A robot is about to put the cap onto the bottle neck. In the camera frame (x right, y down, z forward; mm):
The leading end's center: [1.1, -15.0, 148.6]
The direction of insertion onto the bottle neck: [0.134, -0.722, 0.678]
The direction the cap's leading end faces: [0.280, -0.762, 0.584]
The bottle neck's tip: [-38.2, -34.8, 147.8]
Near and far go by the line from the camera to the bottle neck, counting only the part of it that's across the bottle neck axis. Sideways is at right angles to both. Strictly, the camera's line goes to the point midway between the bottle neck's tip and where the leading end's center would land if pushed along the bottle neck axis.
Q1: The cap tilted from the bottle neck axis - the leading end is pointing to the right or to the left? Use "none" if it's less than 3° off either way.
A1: right
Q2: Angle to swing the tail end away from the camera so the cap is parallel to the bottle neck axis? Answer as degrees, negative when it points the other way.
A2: -8.2
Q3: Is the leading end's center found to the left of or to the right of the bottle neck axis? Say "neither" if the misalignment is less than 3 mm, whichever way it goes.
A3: right
